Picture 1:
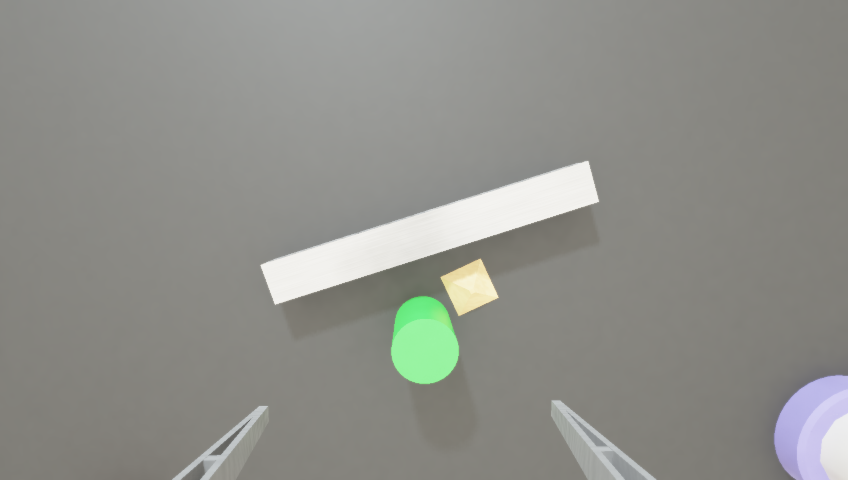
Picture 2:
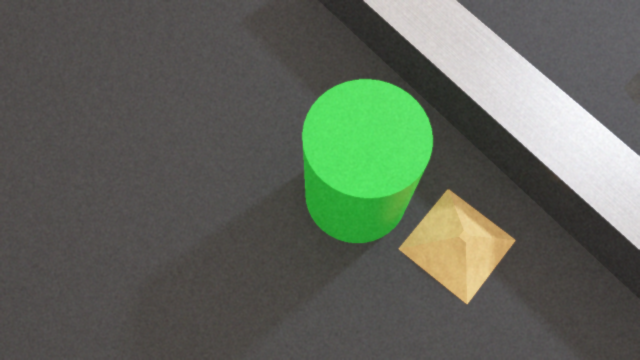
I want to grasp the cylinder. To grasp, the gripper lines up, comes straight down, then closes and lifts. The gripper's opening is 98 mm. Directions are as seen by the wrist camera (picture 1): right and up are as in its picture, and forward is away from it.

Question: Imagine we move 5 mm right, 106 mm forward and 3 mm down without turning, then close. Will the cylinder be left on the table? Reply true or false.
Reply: false

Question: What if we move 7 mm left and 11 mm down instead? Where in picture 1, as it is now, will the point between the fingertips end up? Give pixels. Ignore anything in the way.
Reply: [390, 441]

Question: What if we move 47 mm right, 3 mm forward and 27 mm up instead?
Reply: [543, 332]

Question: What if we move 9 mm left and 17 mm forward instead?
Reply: [390, 391]

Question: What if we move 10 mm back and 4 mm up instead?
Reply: [410, 413]
